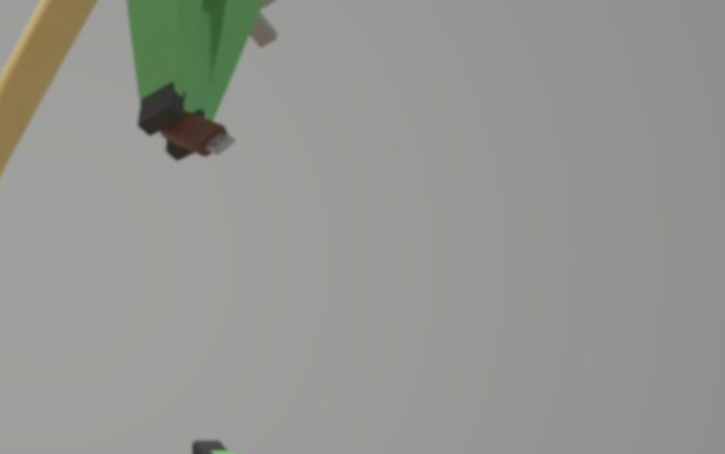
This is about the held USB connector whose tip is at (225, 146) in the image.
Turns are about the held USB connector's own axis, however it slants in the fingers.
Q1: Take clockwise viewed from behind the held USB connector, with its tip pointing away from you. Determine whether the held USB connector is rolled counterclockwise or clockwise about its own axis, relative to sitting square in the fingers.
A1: Counterclockwise
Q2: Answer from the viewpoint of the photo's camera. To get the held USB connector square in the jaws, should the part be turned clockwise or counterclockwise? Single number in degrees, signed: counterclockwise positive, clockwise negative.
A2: +16
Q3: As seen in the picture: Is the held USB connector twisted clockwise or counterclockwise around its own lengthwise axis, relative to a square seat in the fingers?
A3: Clockwise
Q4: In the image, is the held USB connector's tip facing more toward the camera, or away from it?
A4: Toward
